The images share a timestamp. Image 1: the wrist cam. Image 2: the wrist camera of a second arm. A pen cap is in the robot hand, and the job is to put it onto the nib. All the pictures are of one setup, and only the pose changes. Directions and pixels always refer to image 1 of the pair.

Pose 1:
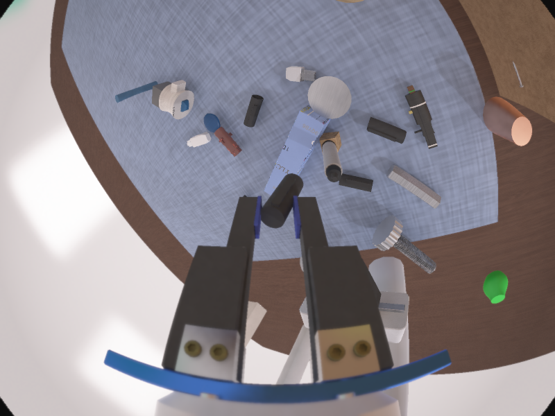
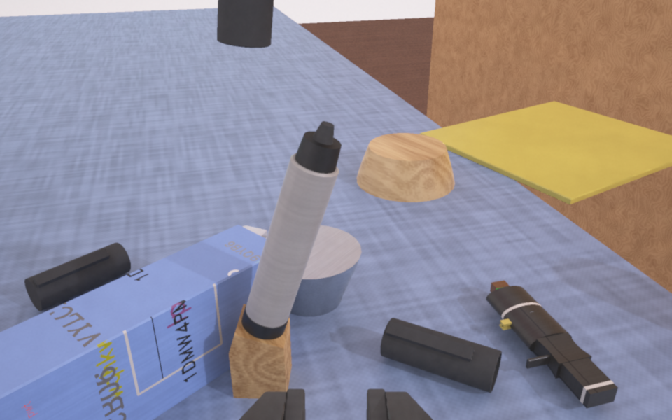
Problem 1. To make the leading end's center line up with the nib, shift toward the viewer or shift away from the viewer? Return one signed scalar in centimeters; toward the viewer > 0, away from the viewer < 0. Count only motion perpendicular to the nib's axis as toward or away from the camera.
-0.27

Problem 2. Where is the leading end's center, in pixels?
[293, 182]

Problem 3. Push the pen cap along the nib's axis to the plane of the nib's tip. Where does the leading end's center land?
[294, 175]

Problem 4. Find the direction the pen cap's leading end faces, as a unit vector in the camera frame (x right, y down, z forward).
[0.35, -0.56, 0.75]

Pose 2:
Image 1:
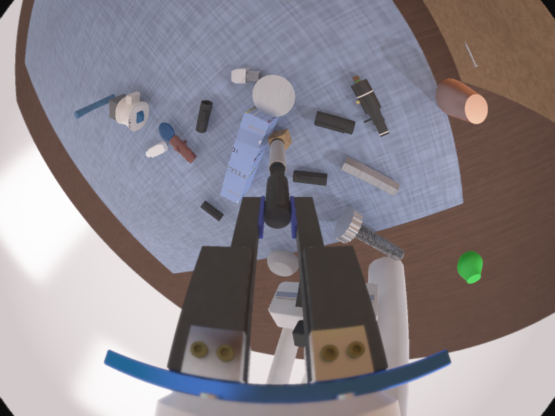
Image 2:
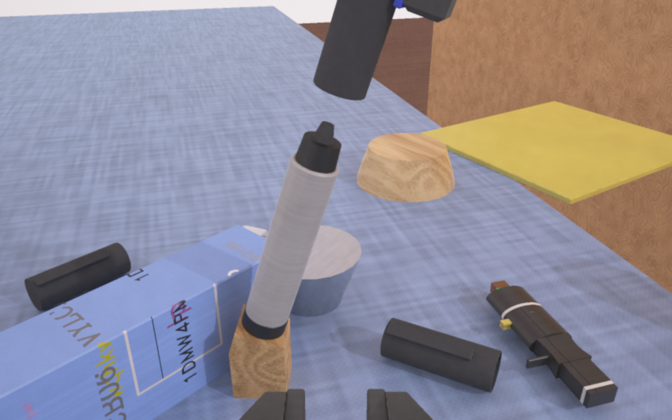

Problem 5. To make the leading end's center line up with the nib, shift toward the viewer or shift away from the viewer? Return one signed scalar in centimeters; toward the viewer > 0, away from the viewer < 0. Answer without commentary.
0.00

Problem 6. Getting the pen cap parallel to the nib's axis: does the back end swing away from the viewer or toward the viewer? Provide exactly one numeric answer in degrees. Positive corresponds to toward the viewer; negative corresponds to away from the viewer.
0

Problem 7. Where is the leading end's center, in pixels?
[277, 182]

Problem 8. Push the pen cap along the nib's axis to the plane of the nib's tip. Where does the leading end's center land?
[277, 175]

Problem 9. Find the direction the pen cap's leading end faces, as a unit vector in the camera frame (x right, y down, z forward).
[0.00, -0.58, 0.81]

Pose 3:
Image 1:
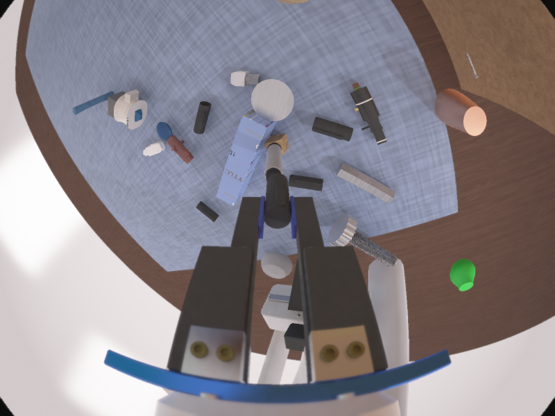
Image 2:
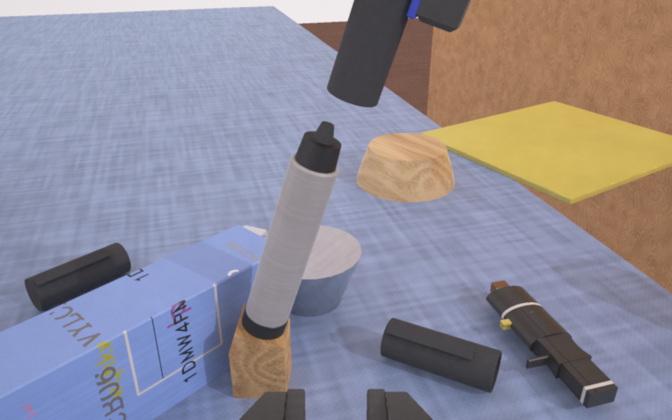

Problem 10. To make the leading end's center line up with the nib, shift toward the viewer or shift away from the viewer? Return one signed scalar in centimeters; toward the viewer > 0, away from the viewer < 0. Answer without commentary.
-0.46

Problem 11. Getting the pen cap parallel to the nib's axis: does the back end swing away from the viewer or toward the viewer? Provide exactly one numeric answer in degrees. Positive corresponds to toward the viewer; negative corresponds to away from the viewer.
0

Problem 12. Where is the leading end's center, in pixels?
[277, 182]

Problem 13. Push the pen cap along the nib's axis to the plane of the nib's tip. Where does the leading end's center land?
[277, 176]

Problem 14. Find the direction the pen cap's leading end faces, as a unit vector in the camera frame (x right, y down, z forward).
[0.00, -0.58, 0.81]

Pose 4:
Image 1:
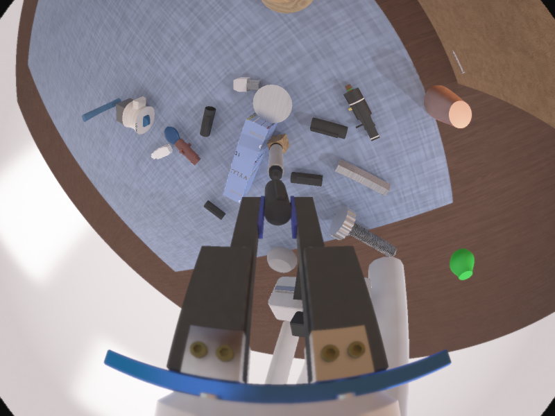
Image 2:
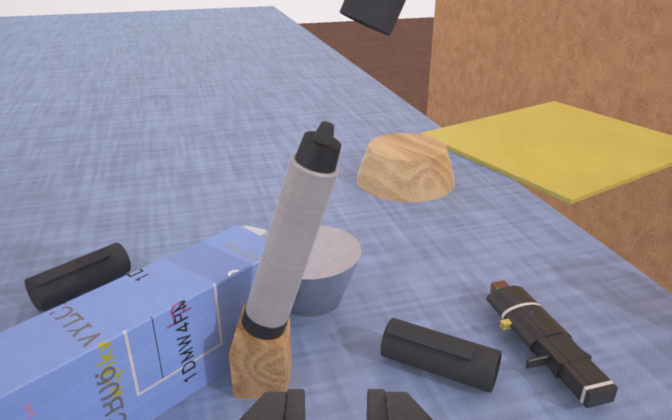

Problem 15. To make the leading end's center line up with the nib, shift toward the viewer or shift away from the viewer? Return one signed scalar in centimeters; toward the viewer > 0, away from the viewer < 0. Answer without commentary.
-0.51

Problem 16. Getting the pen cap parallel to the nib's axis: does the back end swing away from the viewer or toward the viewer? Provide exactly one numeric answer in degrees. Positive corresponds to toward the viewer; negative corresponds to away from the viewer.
-12

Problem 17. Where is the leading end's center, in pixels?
[275, 189]

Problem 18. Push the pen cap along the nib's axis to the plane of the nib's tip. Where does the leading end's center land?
[275, 172]

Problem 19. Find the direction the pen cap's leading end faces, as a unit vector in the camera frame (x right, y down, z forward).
[-0.05, -0.40, 0.92]

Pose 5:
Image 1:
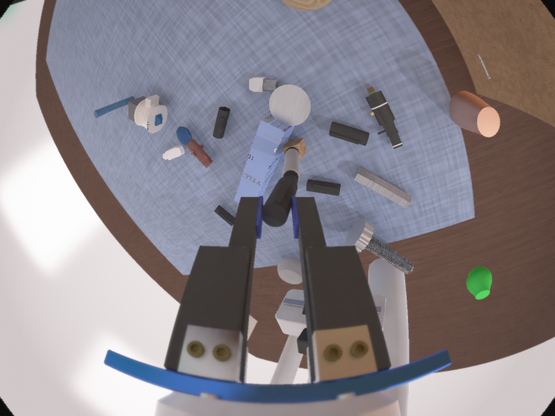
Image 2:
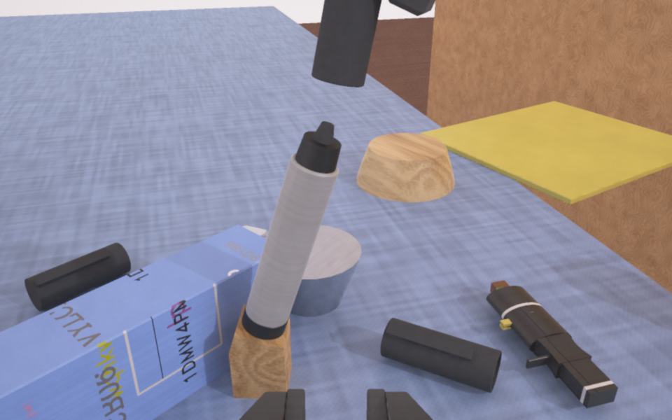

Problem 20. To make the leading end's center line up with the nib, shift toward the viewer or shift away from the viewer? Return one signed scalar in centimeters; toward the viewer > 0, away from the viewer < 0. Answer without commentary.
-0.39

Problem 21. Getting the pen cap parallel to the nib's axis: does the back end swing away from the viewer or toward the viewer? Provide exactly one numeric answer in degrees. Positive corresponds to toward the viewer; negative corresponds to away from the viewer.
-4

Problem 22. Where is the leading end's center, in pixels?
[287, 186]

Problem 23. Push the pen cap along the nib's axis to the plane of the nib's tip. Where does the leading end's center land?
[287, 179]

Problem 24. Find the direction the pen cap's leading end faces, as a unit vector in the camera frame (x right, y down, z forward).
[0.22, -0.48, 0.85]

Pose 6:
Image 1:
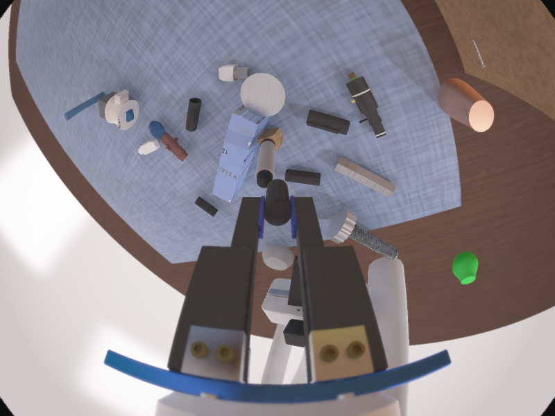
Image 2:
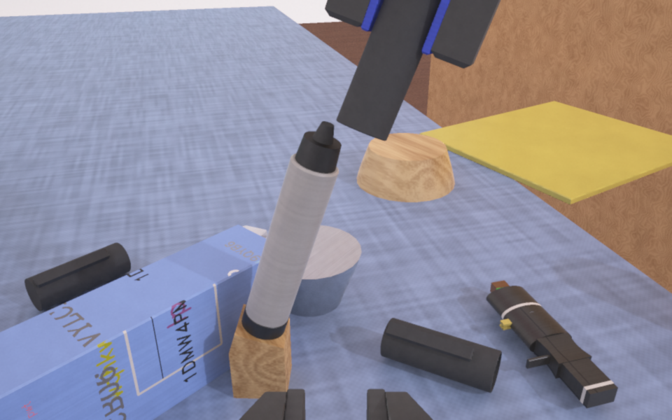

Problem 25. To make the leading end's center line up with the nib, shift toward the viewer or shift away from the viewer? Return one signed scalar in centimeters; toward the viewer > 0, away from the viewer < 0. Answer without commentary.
+0.06

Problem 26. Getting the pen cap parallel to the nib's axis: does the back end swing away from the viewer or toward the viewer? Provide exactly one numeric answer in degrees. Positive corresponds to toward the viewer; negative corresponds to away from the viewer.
-16

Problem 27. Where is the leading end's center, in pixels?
[277, 188]

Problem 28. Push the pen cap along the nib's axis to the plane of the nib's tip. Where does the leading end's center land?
[277, 186]

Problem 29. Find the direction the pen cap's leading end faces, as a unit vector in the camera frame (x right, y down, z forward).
[0.00, -0.41, 0.91]
